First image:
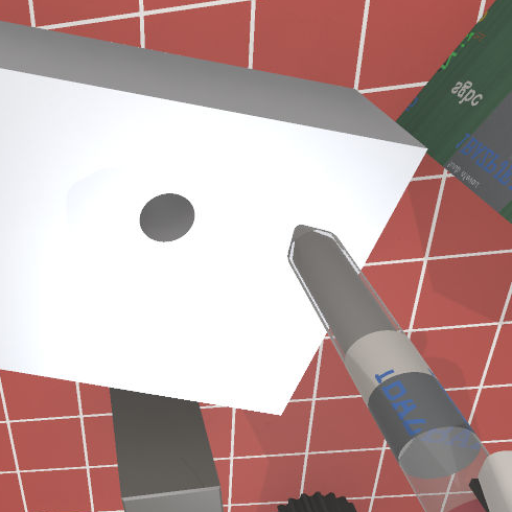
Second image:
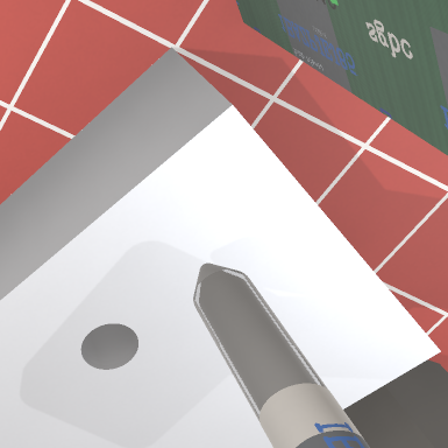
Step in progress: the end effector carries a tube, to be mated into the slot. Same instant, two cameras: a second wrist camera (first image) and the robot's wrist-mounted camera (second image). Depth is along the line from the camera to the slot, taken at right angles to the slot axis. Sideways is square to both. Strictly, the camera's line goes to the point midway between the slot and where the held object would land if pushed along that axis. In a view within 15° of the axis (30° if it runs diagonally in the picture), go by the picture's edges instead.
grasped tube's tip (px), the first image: (300, 229)
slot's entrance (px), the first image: (167, 218)
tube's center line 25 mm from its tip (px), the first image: (342, 298)
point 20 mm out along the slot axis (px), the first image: (181, 265)
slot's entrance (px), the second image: (109, 347)
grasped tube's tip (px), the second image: (206, 268)
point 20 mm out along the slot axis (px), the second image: (130, 407)
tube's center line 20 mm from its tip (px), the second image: (244, 329)
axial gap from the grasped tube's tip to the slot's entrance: 6.9 mm
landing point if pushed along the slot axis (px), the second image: (195, 251)
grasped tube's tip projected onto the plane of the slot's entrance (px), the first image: (290, 214)
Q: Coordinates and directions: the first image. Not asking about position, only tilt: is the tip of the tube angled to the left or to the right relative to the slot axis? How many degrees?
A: 0 degrees
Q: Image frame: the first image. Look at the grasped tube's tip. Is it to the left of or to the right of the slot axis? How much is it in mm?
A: 23.2 mm right
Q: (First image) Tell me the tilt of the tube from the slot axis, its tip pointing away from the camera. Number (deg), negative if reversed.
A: -1
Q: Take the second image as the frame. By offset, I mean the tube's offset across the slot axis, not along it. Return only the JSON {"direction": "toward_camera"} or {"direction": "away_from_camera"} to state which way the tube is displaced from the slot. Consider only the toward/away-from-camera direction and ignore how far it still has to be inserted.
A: {"direction": "toward_camera"}
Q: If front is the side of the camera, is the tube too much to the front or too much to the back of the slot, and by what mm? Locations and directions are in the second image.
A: Too much to the front, 13.2 mm.
